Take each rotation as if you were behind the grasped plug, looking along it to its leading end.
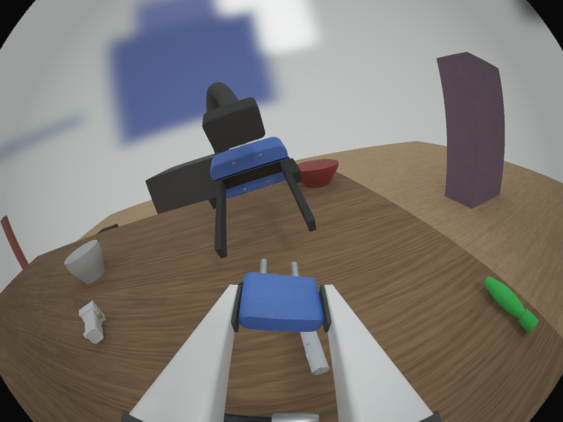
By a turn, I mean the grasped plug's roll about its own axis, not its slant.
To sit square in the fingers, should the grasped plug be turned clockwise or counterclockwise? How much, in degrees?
counterclockwise, 10°
